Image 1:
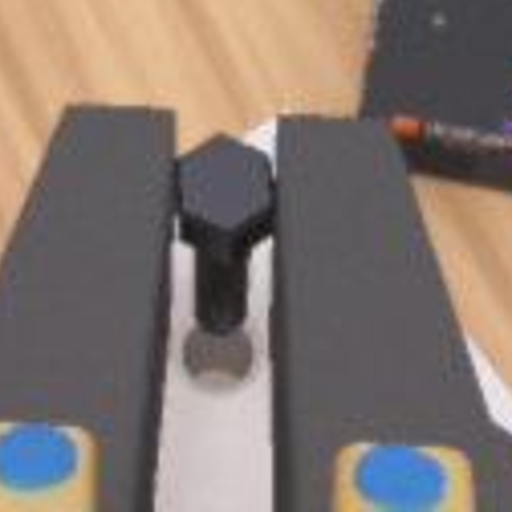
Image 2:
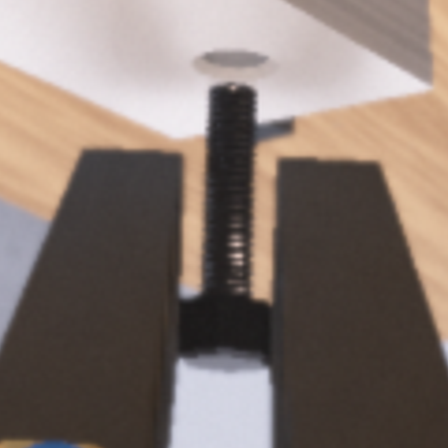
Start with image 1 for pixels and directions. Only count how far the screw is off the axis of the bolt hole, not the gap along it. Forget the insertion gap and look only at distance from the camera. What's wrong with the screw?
Too far from the camera.
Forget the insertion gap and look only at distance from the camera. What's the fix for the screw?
Move it toward the camera.
